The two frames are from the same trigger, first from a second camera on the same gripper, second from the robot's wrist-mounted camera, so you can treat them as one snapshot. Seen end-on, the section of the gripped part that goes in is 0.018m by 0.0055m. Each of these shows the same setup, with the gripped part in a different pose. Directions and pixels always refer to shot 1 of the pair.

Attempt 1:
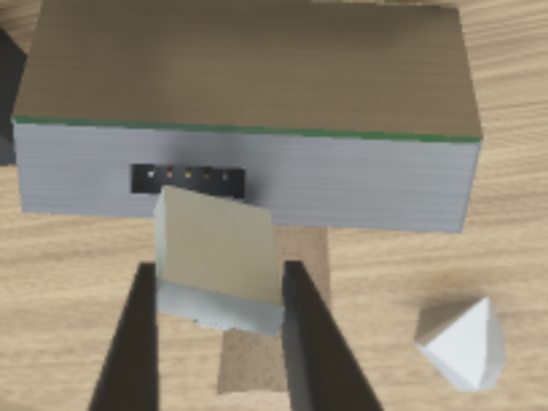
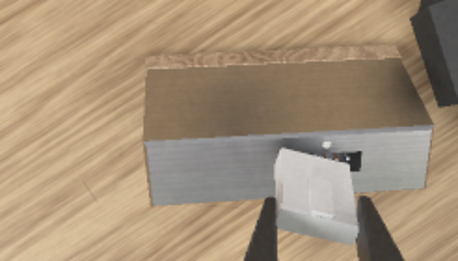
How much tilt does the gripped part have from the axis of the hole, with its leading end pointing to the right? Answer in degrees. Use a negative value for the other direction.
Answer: -5

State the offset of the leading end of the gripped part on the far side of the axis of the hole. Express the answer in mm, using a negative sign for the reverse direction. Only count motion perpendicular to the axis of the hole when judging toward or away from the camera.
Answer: 2.5

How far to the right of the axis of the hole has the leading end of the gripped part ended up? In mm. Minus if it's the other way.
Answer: 4.3

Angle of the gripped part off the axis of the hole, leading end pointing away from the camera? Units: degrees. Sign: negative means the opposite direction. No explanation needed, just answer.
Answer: 3

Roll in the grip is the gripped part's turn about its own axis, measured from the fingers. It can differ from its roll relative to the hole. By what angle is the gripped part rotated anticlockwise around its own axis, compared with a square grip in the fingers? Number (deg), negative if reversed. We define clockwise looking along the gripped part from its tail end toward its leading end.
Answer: -17
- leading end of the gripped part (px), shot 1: [211, 209]
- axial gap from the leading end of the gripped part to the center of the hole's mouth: 3.7 mm

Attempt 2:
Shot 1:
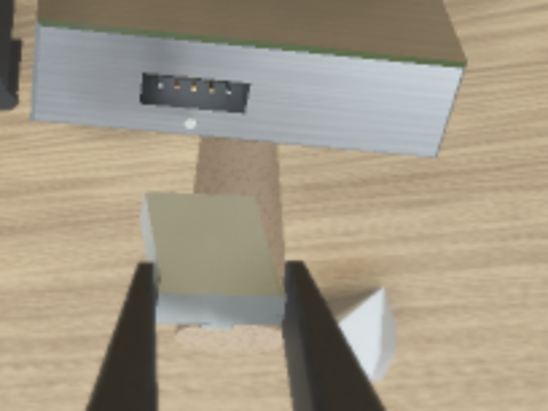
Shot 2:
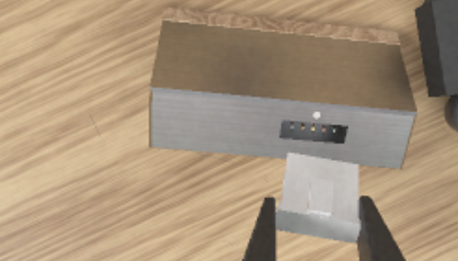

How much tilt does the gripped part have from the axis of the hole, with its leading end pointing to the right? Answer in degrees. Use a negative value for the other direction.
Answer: -6

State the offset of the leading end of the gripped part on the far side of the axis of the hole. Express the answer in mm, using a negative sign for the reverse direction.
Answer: 6.1

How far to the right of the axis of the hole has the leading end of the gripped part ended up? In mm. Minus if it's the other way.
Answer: -1.0

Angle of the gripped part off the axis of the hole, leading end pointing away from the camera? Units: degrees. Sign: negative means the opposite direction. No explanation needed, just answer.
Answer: -3

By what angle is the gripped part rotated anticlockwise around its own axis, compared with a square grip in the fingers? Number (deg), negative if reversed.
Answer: -8
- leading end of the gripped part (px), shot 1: [196, 206]
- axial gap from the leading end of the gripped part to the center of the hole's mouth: 24.3 mm
